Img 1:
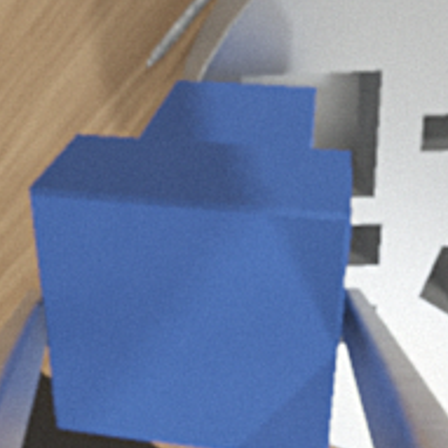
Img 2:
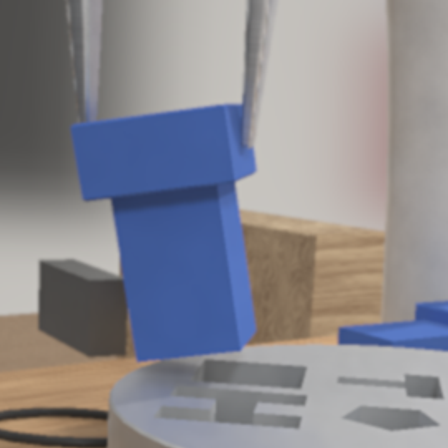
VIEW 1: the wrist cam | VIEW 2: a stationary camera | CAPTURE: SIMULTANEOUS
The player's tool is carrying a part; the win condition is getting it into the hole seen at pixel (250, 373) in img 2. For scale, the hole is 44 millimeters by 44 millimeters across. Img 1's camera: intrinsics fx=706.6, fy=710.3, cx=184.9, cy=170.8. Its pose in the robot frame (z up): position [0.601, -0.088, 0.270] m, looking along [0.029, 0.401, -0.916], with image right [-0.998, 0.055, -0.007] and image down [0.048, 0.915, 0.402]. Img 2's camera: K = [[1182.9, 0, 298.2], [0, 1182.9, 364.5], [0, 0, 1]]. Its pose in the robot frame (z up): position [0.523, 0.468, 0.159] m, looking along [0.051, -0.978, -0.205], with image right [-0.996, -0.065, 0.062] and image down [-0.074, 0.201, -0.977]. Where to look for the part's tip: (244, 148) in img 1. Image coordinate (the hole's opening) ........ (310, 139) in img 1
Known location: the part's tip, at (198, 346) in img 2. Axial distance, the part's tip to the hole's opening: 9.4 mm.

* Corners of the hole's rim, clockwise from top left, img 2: (205, 358), (307, 366), (300, 389), (189, 380)
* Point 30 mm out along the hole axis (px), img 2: (254, 301)
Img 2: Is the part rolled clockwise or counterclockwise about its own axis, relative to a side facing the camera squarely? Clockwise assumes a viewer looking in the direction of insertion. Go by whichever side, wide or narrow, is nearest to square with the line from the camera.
Clockwise
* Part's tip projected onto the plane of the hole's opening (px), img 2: (197, 368)
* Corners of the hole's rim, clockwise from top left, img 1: (241, 77), (382, 69), (375, 197), (244, 203)
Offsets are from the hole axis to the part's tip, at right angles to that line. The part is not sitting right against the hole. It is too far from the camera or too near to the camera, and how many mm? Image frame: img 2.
Too far from the camera, by 4.5 mm.
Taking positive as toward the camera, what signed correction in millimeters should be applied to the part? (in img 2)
+4.5 mm
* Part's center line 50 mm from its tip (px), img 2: (180, 224)
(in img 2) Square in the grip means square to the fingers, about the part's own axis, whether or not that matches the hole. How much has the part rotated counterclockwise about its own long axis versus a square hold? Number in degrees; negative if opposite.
0
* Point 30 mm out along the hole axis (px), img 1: (327, 177)
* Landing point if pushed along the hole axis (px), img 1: (242, 137)
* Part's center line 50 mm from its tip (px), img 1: (219, 226)
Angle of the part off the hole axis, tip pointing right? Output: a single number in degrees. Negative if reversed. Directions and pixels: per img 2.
+11
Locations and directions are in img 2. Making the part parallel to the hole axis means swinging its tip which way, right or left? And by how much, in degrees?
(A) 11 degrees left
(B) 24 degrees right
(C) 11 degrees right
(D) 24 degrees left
A
